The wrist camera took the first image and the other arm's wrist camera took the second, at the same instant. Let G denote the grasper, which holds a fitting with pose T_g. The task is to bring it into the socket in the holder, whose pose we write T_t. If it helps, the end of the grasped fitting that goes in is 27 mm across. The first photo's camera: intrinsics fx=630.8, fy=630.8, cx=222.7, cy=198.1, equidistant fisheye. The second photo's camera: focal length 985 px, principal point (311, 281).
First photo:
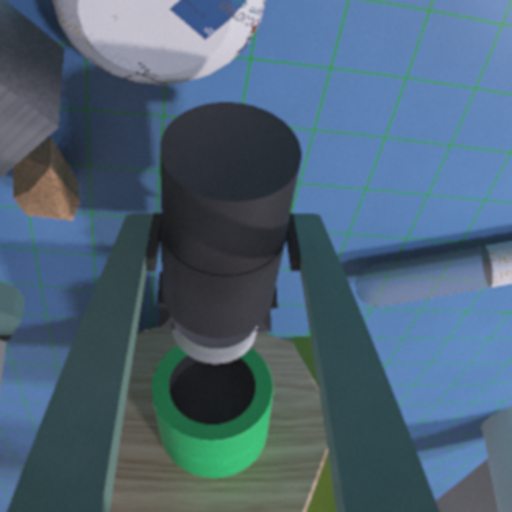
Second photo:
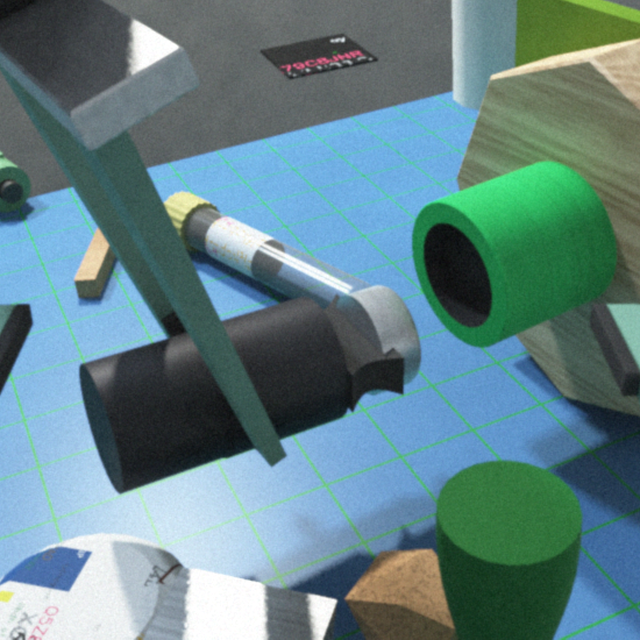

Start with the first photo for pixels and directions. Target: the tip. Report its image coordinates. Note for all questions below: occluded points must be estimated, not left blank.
(214, 327)

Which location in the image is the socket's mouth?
(212, 385)

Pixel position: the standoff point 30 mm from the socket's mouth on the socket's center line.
(210, 339)

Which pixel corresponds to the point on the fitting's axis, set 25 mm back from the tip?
(218, 284)

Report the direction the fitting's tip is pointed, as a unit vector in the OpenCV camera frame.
[-0.06, 0.66, 0.75]

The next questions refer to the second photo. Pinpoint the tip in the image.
(394, 333)

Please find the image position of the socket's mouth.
(456, 275)

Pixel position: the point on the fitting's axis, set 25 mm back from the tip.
(309, 361)

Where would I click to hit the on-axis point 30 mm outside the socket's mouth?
(360, 314)

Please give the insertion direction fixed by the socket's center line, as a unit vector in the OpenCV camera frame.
[0.86, -0.33, 0.39]

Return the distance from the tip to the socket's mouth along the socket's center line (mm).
19.6 mm

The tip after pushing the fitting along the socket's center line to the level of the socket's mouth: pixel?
(454, 308)

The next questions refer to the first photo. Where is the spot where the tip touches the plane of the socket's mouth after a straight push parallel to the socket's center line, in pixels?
(214, 357)

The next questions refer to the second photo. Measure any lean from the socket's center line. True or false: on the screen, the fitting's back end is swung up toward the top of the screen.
True

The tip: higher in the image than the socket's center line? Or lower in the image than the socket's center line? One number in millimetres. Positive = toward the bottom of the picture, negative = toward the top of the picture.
7.9

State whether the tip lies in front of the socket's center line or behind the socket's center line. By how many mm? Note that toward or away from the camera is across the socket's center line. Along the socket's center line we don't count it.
Behind, 7.6 mm

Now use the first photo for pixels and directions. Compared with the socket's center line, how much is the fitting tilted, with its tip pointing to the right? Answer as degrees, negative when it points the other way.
-3

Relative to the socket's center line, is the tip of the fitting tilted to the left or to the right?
Left
